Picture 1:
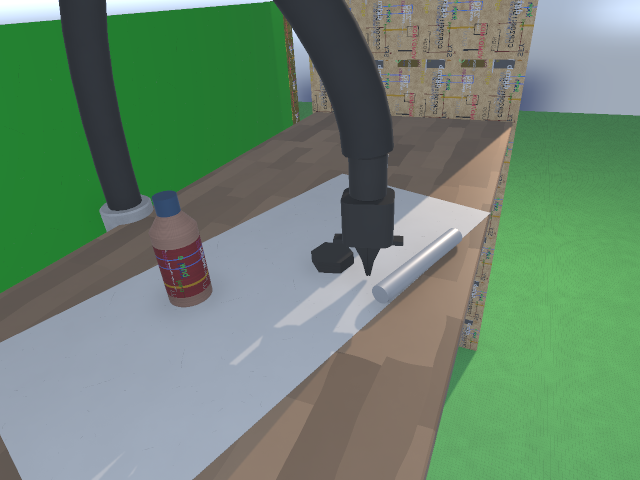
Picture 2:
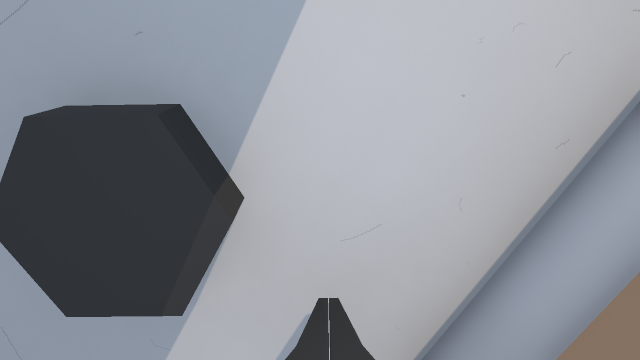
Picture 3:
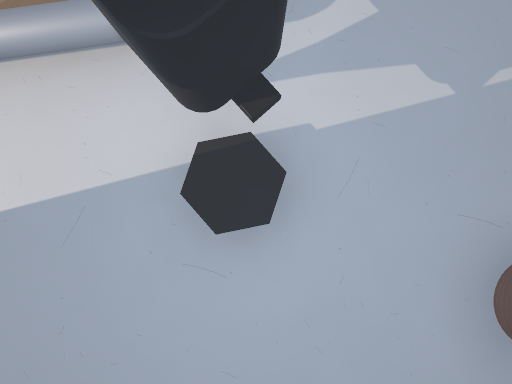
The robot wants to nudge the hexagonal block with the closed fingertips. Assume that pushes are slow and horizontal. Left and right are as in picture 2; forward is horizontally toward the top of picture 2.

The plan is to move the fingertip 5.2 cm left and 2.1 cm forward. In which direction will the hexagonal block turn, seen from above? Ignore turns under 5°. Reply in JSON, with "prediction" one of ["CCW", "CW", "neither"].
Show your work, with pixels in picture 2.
The push goes from [328, 303] to [142, 236].
In picture 2, it goes mostly left.
The center of mass is at [123, 210]. Projected to the push's height, it's at [130, 204].
The push's line passes below the center of mass.
Pushing left, below the center of mass, turns it clockwise.
Answer: {"prediction": "CW"}
